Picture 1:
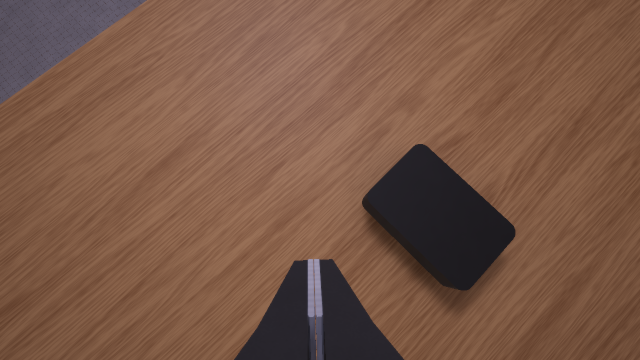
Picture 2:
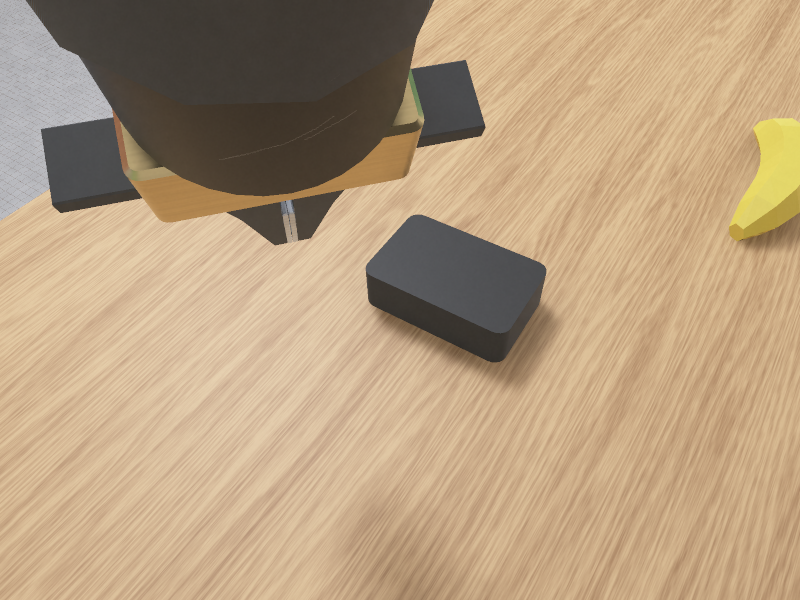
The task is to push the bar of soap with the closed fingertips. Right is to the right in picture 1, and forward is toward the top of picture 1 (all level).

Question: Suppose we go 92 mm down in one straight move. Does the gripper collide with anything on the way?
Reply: No
